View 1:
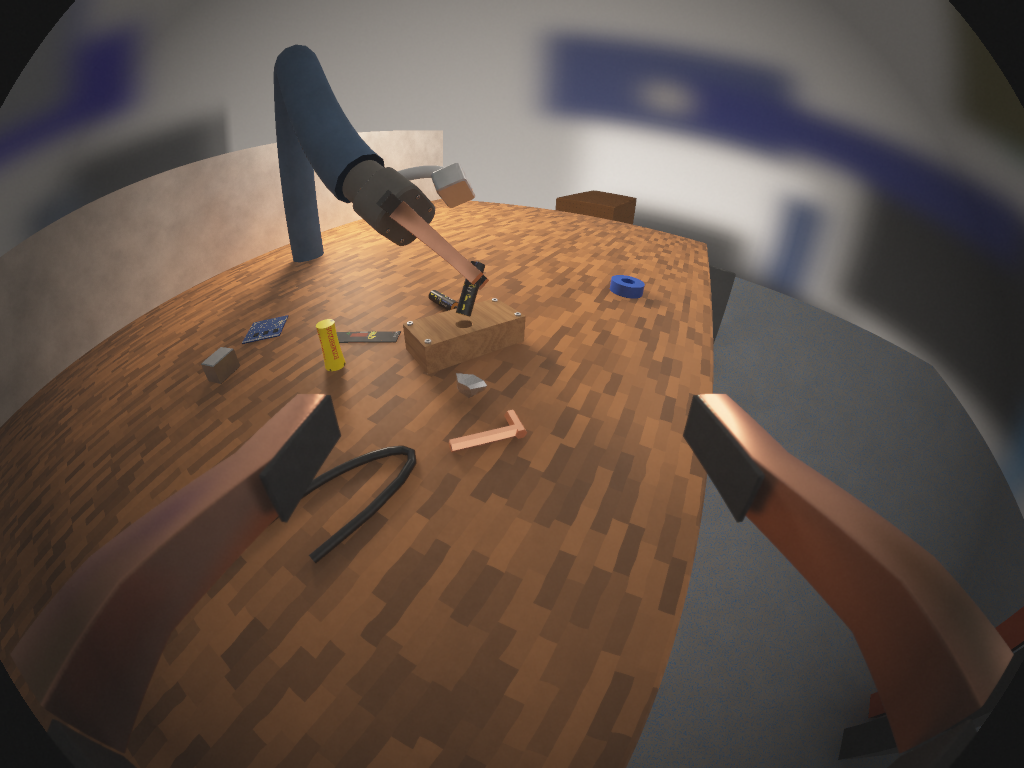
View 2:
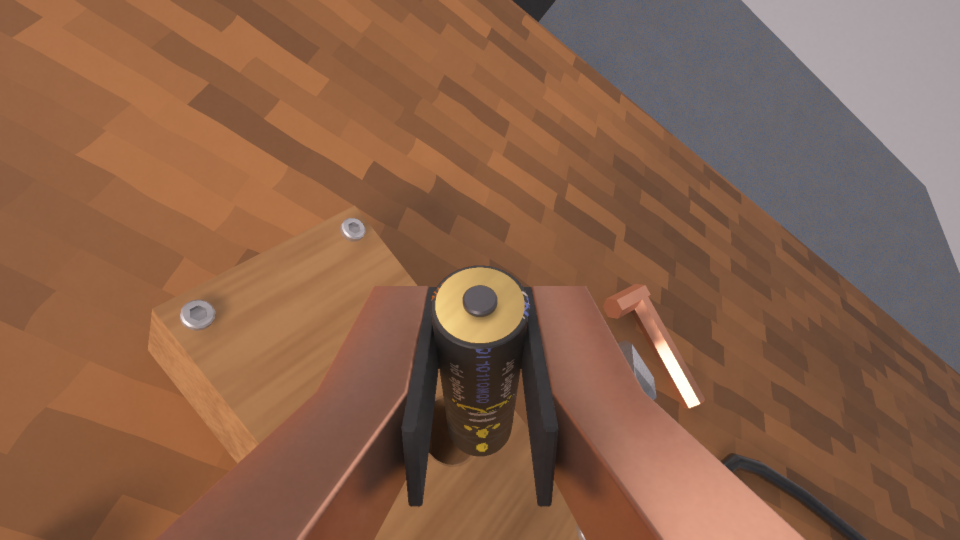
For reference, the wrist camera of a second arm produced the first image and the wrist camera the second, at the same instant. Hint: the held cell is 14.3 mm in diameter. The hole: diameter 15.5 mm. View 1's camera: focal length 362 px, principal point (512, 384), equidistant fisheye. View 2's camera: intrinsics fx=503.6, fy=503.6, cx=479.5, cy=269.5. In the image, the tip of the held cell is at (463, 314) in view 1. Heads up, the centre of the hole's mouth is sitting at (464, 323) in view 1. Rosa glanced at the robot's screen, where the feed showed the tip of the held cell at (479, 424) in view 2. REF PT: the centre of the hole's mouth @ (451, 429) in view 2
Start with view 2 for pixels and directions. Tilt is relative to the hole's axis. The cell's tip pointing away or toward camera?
away
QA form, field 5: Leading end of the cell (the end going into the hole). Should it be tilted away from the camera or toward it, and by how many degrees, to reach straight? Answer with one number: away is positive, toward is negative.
-27°
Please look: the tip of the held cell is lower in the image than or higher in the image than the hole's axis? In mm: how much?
Lower, 0.8 mm
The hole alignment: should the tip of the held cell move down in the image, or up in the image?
Up
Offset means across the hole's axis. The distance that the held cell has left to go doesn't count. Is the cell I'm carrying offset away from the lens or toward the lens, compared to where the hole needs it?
It's offset away from the lens.
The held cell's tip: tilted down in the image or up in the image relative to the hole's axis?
Down
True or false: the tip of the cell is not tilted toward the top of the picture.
True
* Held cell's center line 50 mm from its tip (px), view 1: (478, 263)
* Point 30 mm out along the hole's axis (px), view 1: (463, 294)
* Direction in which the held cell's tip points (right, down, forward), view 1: [-0.27, 0.96, 0.11]
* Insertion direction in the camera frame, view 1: [-0.04, 0.80, 0.60]
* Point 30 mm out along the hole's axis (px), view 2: (527, 404)
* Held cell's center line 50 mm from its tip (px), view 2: (479, 303)
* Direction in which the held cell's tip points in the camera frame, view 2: [0.00, 0.60, 0.80]
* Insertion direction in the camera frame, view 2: [-0.53, 0.40, 0.75]
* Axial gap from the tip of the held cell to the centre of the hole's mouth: 10.1 mm
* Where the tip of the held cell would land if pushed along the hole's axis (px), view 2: (457, 431)
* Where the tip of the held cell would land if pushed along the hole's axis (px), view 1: (463, 324)
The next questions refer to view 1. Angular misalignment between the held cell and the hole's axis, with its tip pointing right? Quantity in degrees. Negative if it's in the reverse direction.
-17
